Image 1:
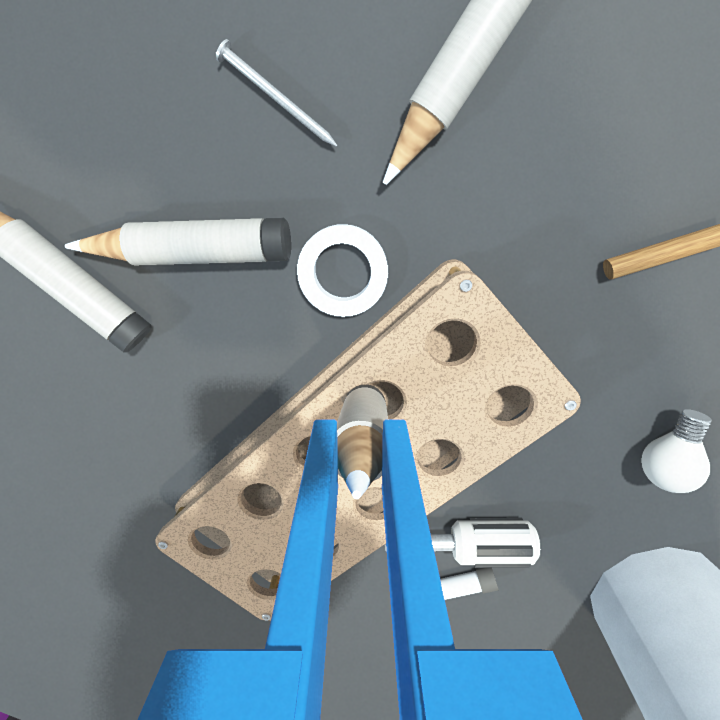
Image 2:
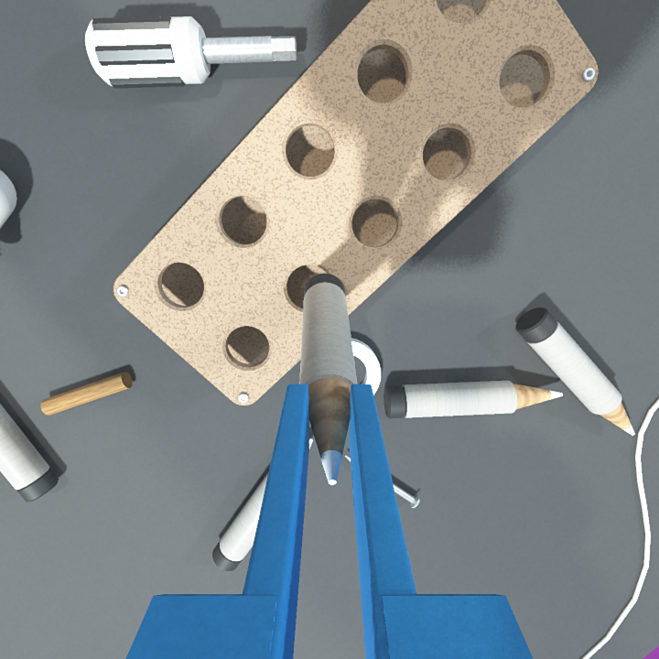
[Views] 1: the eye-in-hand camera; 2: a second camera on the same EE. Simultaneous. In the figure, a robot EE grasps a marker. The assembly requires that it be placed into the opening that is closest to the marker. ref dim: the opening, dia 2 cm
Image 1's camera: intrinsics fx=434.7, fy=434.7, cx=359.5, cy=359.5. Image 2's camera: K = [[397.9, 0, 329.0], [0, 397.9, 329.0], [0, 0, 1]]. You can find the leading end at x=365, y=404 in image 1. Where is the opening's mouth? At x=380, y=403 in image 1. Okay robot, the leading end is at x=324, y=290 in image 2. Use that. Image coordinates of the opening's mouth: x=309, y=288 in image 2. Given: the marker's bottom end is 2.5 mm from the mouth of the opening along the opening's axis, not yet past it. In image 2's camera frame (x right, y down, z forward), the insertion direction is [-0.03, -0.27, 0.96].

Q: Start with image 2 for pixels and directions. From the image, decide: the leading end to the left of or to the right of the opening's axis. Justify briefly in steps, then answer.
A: Leading end at x=324, y=290, opening at x=309, y=288
Gap along the axis ≈ 2.5 mm
Pushed straight in, it lands at x=324, y=289
Its miss has a component of 15.4 px to the right
Scale that way ≈ 2.29 px/mm
Offset = 15.4 / 2.29 = 6.7 mm
Answer: right

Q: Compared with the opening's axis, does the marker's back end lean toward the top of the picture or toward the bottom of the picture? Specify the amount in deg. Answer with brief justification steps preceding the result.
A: Leading end at x=324, y=290
50 mm back along its center line: x=327, y=361
If it were straight, that would be at x=327, y=319
The difference has a component of 44.8 px toward the bottom of the picture
At about 2.99 px/mm, that's 44.8 / 2.99 = 15.0 mm
Its back end leans asin(15.0 / 50) = 17° that way, so its leading end points toward the top of the picture
Answer: 17° down
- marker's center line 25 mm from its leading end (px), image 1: x=363, y=417
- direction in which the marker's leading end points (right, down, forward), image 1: [0.03, -0.09, 1.00]
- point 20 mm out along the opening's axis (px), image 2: x=307, y=296
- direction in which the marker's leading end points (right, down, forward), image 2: [-0.03, -0.55, 0.84]
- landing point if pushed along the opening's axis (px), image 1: x=365, y=401

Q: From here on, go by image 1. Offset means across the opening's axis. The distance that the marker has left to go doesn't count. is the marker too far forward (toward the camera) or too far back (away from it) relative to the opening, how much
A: too far forward, 0.9 mm

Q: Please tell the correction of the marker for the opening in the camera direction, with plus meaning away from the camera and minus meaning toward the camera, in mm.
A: +0.9 mm
